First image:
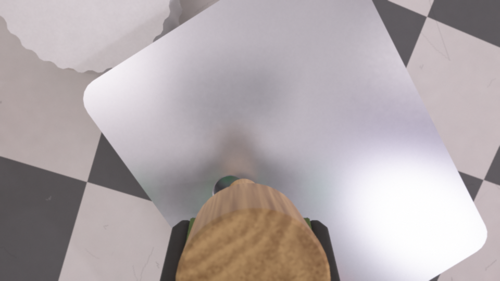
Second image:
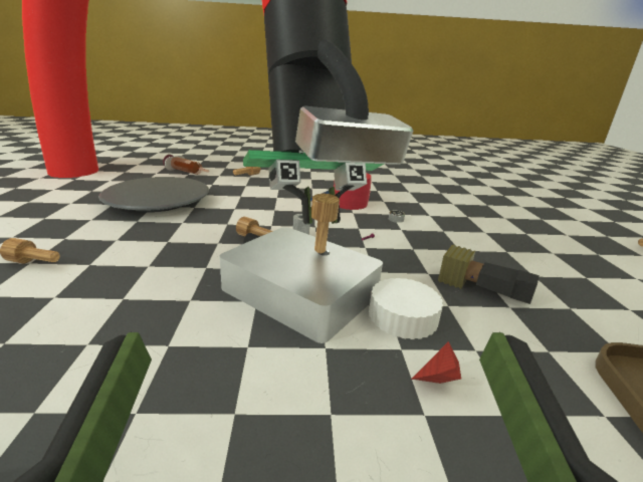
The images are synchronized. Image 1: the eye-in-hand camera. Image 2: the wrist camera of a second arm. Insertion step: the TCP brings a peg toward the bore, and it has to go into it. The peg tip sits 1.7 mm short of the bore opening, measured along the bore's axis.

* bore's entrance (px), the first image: (230, 192)
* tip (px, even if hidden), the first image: (243, 193)
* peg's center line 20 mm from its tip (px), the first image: (246, 218)
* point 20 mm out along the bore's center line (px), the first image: (231, 222)
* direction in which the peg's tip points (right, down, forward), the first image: [-0.05, -0.08, 1.00]
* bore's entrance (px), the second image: (323, 252)
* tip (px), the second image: (319, 251)
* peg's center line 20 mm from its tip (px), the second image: (322, 228)
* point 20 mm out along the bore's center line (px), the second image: (325, 229)
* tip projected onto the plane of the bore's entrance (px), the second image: (319, 253)
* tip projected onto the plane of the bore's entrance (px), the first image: (243, 191)

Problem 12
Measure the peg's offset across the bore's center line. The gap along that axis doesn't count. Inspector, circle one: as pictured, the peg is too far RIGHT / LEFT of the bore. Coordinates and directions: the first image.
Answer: Right

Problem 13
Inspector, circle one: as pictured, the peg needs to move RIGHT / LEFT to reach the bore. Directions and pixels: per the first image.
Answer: Left

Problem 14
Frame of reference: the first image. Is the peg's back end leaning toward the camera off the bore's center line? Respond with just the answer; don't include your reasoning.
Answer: yes

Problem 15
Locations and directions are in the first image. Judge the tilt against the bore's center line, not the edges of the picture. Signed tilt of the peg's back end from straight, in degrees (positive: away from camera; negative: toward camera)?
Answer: -4°

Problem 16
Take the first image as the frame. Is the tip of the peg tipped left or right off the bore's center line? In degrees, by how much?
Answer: right, 1 deg

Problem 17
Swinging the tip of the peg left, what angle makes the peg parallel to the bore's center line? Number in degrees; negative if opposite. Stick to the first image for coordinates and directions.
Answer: 1

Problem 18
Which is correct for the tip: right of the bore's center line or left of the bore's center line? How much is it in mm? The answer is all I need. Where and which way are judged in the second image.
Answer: left, 3.3 mm
